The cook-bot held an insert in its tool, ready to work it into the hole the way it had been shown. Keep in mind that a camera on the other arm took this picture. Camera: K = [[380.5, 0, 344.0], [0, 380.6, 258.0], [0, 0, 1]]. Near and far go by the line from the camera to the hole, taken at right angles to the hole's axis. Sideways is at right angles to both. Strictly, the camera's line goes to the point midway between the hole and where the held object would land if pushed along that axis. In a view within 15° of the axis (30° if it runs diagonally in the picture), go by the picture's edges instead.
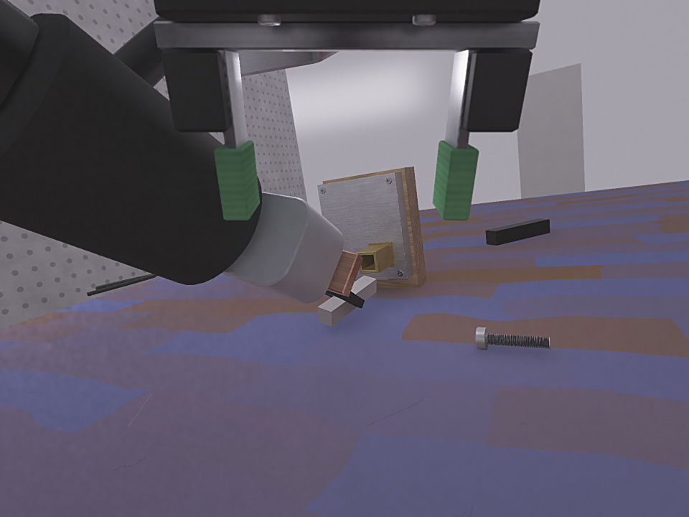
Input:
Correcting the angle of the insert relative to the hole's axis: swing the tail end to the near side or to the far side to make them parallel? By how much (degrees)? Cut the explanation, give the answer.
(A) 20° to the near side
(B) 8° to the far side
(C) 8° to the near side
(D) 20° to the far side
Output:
C
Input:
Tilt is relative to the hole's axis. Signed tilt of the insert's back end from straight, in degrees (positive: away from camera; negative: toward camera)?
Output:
+8°
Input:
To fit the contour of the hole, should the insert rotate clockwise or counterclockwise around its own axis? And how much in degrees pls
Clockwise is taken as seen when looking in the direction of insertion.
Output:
13° counterclockwise
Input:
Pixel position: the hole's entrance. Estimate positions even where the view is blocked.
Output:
(367,262)
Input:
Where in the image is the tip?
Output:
(370,283)
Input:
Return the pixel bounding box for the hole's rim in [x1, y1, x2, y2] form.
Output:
[359, 254, 375, 270]
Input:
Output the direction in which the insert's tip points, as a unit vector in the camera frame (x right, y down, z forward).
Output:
[0.58, -0.33, 0.75]
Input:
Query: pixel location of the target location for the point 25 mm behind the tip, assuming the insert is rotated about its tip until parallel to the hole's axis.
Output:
(354,293)
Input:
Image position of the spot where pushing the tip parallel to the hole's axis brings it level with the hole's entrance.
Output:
(371,283)
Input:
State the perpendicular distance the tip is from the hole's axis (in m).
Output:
0.0164
